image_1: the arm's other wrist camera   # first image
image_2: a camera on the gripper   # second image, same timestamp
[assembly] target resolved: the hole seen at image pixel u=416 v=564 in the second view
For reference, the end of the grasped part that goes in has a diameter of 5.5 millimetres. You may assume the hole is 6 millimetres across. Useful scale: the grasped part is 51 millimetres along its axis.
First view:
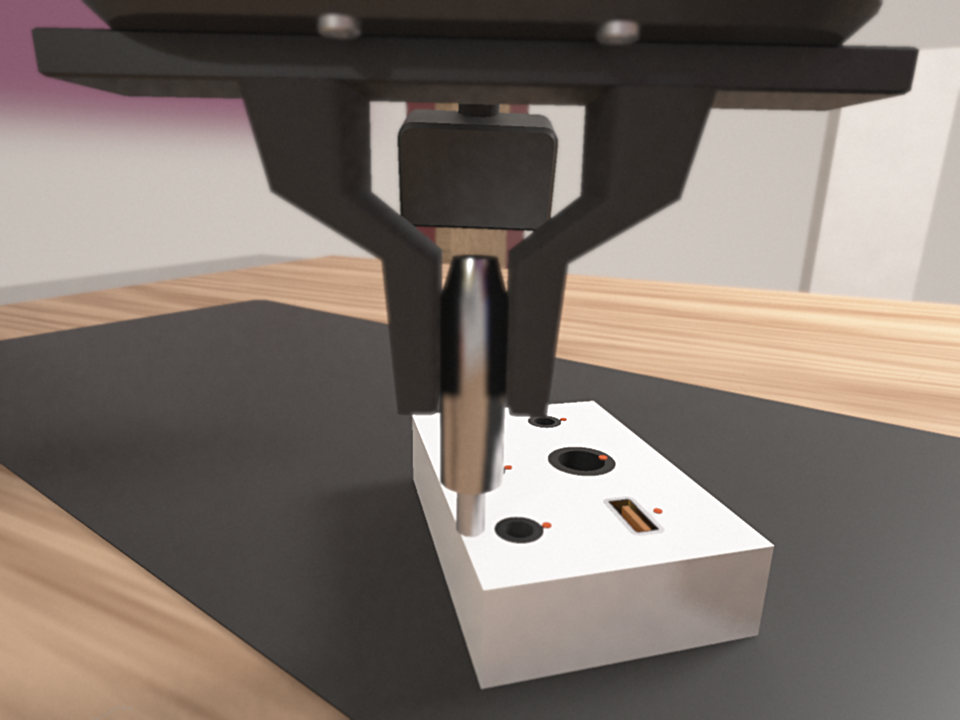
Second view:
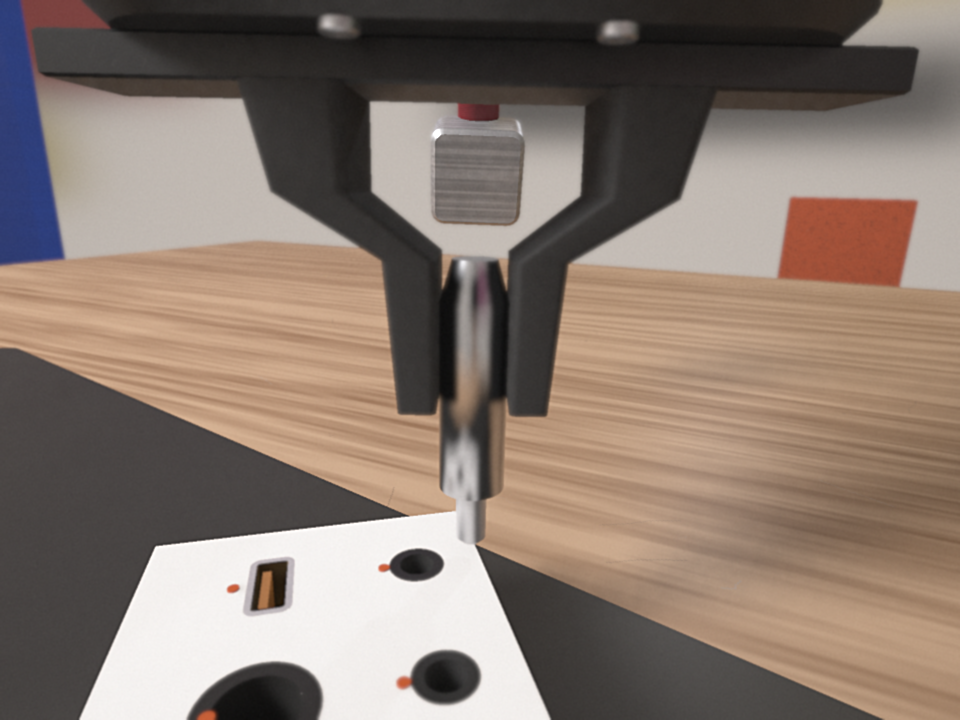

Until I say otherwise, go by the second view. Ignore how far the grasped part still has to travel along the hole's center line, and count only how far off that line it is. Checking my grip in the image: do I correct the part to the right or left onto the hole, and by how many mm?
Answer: Left, 9.7 mm
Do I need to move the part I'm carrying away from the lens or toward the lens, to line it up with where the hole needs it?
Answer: I need to move it toward the lens.
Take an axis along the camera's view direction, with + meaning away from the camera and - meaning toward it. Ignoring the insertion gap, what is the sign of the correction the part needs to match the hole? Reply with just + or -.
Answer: -
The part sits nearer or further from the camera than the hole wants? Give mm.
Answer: Further, 4.2 mm.
